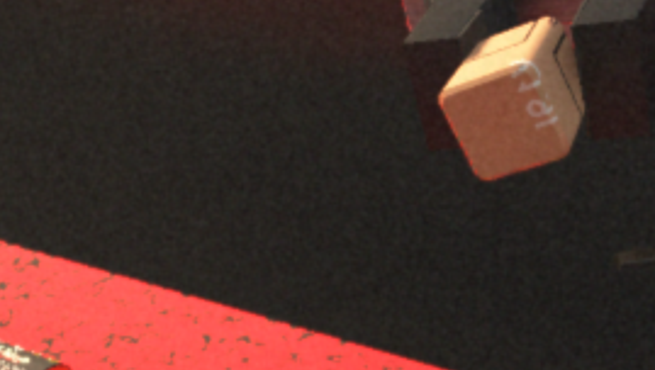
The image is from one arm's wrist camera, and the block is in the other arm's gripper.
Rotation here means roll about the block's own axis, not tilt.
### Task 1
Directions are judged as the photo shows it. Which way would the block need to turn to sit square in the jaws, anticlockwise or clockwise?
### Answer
Clockwise
